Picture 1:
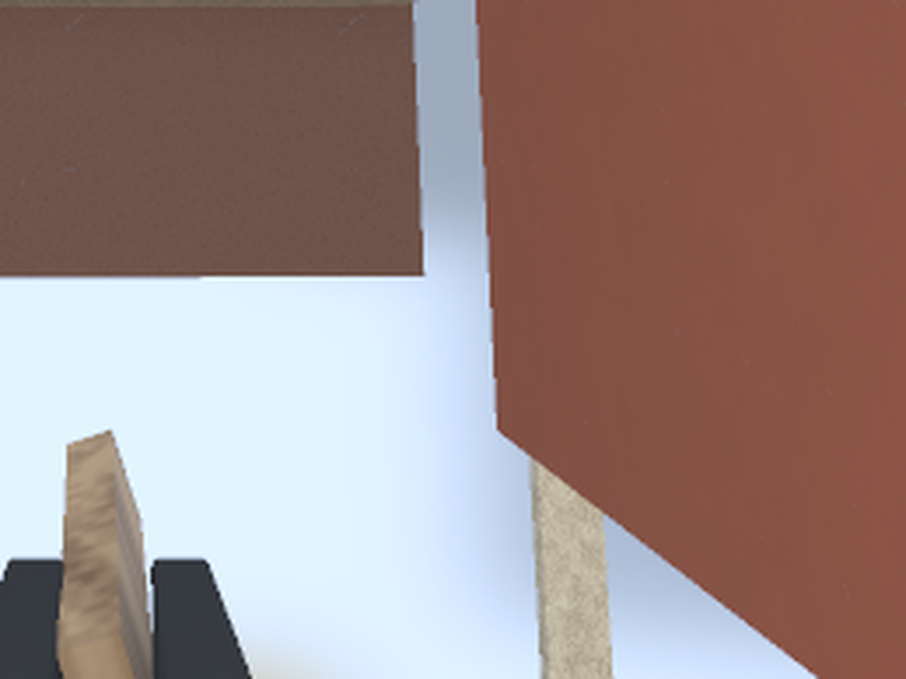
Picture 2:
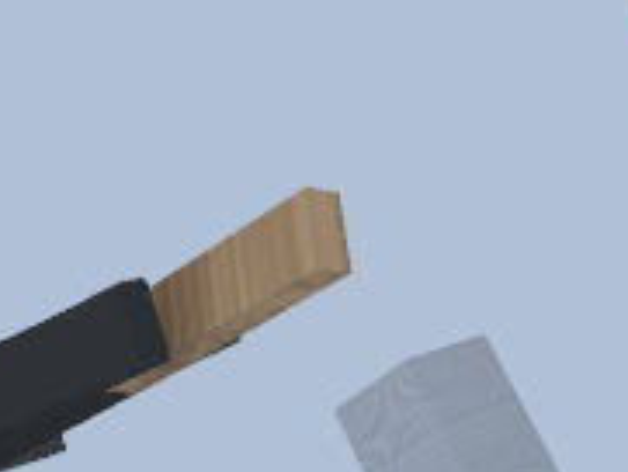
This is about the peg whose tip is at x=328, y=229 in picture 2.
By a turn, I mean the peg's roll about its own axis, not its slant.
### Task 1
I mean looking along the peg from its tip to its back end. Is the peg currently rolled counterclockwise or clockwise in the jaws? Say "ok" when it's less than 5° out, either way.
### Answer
Clockwise
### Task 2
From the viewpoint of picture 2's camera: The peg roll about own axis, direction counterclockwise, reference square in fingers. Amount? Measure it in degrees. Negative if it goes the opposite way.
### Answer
-18
